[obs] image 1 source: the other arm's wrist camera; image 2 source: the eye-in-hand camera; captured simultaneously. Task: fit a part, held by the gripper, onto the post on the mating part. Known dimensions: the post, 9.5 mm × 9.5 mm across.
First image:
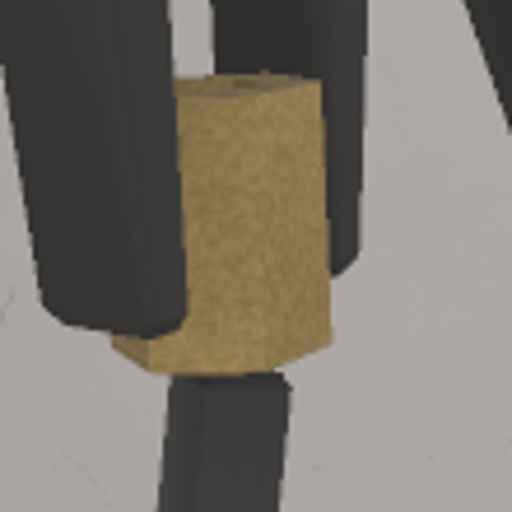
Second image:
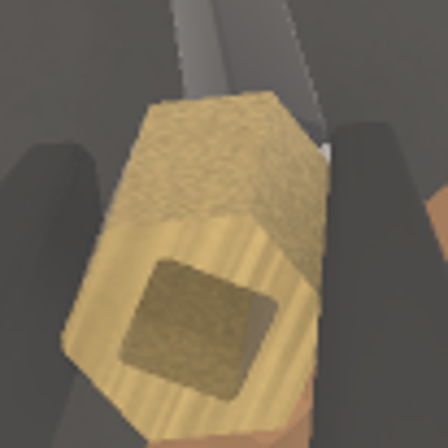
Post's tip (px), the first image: (232, 365)
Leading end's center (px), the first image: (220, 348)
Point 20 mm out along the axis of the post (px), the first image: (251, 165)
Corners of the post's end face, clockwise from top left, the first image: (180, 357), (251, 358), (285, 373), (211, 372)
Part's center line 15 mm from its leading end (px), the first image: (212, 197)
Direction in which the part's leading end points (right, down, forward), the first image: [0.06, 1.00, -0.01]
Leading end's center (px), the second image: (227, 192)
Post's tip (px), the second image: (263, 163)
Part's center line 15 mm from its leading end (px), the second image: (211, 267)
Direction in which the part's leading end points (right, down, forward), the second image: [0.00, -0.39, 0.92]
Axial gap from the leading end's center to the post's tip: 2.2 mm
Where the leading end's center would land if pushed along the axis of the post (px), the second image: (225, 181)
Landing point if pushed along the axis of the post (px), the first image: (218, 370)
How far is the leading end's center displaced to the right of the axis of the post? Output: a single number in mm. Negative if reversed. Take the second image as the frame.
-3.8
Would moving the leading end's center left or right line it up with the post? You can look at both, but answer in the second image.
Right
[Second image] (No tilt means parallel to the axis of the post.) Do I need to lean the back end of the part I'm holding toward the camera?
No.
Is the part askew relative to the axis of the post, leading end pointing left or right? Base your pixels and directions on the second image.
Right
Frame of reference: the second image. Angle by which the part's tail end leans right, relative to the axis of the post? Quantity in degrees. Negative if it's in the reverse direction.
-9
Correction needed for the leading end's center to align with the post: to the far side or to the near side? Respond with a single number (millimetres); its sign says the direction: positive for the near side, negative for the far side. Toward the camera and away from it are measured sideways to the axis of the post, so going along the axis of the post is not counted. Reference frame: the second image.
1.0
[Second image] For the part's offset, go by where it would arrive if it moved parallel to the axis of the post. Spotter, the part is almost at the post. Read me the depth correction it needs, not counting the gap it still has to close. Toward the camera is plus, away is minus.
+1.0 mm
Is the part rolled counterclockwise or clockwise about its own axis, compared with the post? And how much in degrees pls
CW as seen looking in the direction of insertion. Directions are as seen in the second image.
1° clockwise
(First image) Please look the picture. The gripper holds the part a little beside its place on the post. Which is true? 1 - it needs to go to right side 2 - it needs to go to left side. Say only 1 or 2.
1
